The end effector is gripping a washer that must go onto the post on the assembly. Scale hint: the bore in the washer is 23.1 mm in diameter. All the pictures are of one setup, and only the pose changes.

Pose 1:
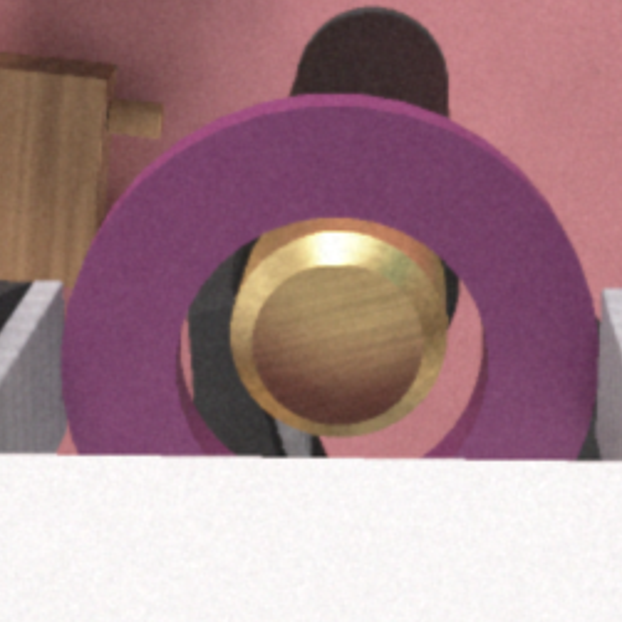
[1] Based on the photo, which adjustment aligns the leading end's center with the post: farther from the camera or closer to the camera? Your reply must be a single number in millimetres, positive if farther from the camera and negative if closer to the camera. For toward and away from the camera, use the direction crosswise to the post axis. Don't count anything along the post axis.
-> 3.8
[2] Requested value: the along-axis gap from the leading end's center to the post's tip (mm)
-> 9.7

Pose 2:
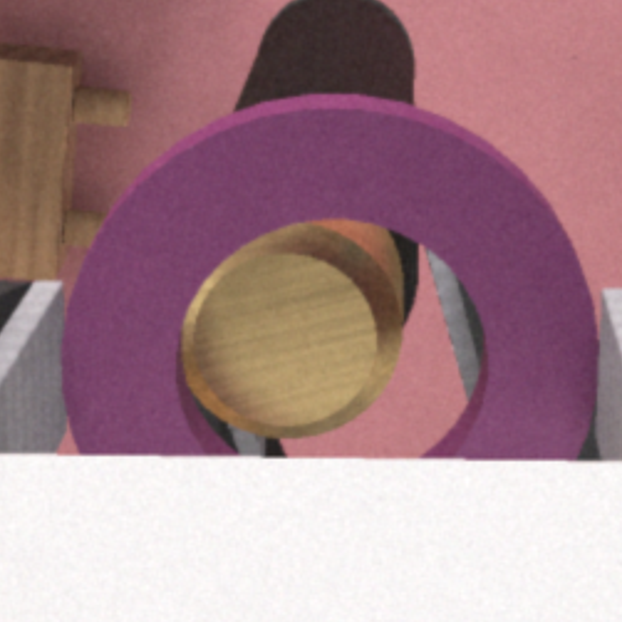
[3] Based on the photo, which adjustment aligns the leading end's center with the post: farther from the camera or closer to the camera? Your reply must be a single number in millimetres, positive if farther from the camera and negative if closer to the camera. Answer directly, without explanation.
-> 1.0
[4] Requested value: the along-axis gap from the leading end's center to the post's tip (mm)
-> 1.9

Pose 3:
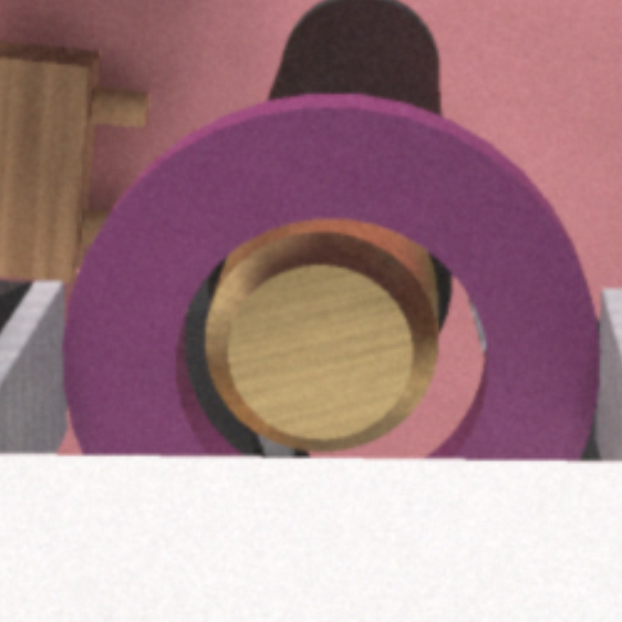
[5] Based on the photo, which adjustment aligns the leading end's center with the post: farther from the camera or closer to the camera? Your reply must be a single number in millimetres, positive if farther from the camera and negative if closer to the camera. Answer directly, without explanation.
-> 0.9
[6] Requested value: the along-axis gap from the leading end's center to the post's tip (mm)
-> 0.3

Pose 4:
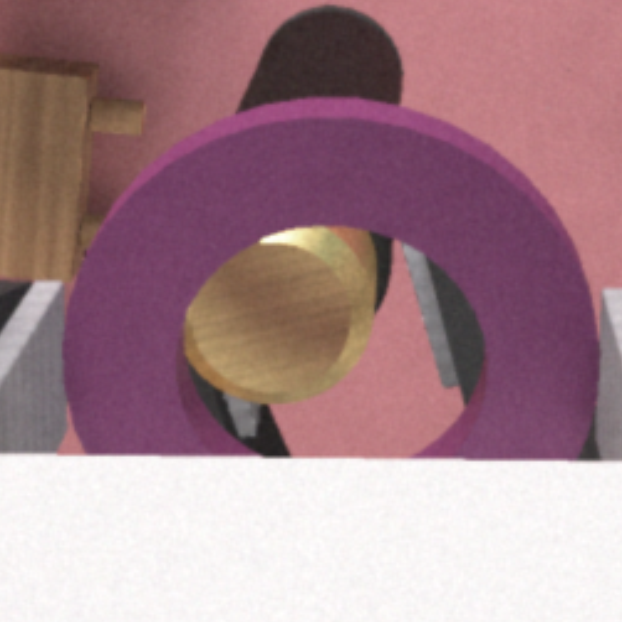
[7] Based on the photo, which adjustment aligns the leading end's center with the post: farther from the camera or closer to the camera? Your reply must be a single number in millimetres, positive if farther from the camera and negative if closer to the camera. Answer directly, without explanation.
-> 6.9
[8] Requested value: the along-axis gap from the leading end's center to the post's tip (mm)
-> 20.2

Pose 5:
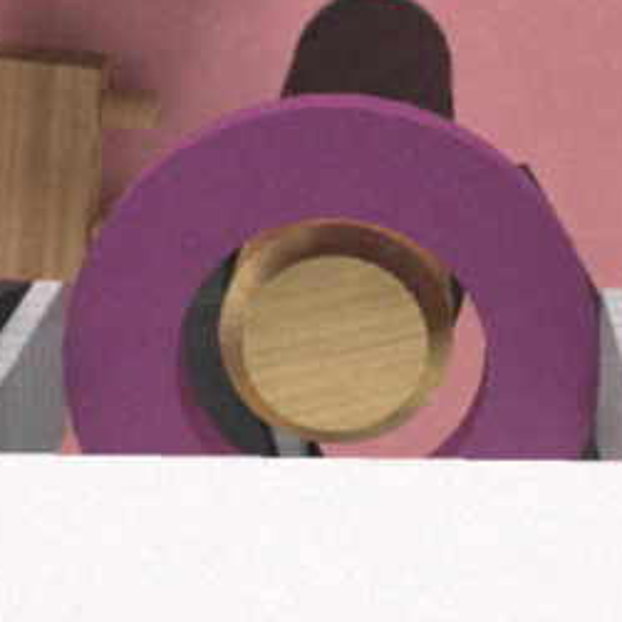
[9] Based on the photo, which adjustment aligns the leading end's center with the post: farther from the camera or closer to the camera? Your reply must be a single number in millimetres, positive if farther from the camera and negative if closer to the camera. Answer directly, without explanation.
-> 0.0
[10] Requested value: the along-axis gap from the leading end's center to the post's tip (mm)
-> 0.1

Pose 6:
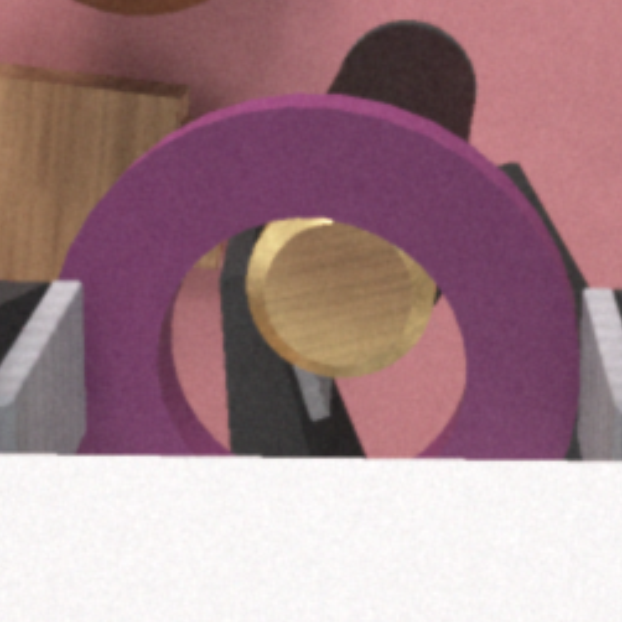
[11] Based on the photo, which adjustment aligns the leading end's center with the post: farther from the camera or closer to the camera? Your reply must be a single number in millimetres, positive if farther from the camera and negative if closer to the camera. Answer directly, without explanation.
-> 6.3
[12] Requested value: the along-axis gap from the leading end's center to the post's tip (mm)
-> 30.2
